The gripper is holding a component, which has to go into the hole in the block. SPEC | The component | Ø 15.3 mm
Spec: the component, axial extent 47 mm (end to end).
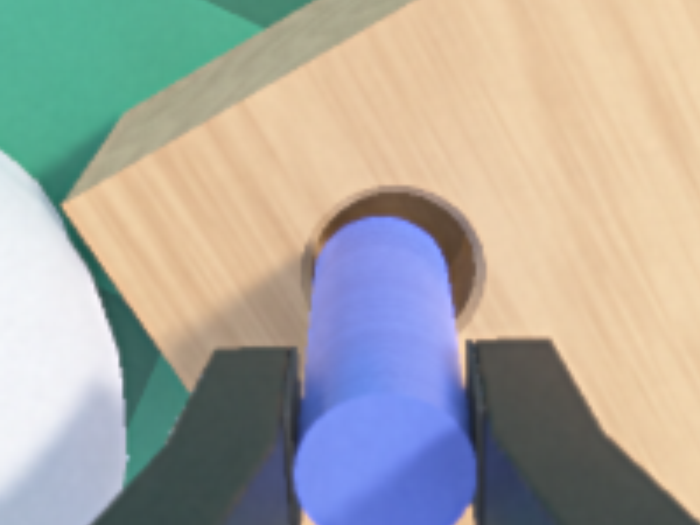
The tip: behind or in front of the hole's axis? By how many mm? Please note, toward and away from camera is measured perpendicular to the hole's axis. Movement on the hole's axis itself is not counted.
0 mm
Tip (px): (380,280)
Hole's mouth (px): (393,275)
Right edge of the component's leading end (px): (447,278)
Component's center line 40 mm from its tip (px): (384,439)
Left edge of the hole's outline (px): (310,278)
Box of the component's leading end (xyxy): [314, 217, 446, 341]
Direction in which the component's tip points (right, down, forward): [0.00, -0.44, 0.90]
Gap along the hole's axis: 2 mm
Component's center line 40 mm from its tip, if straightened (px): (383,439)
